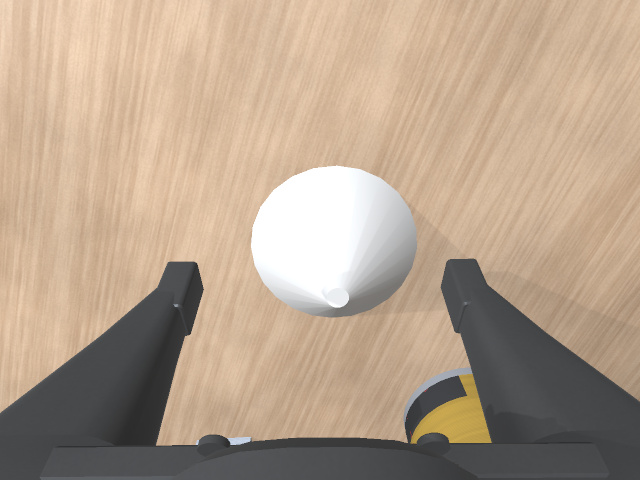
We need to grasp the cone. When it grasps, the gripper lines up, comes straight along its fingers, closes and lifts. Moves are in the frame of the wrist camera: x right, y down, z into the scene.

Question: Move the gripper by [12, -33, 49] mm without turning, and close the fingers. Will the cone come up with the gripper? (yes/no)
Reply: no
